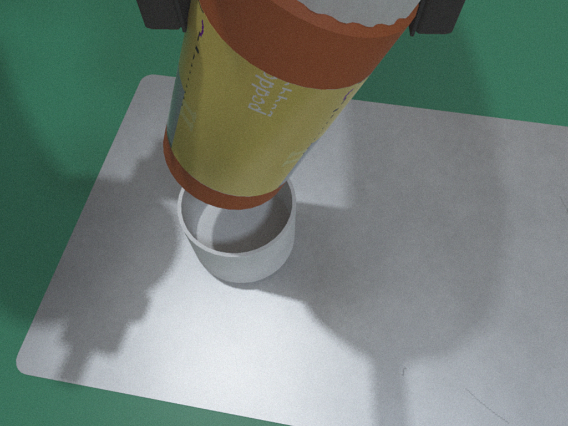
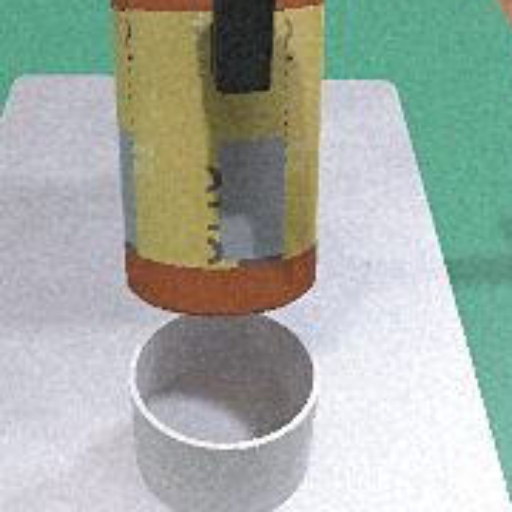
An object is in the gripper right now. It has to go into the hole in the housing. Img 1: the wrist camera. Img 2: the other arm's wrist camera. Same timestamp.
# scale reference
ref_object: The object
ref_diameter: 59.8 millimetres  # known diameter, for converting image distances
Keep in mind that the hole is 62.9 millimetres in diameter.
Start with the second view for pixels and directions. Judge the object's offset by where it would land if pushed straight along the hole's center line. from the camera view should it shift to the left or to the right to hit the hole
to the right
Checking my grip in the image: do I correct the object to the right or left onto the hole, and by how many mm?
Right, 1.7 mm
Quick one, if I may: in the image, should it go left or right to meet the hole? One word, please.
right
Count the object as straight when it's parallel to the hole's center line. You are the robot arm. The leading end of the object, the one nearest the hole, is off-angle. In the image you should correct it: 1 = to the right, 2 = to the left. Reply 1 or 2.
2
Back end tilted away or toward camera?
away
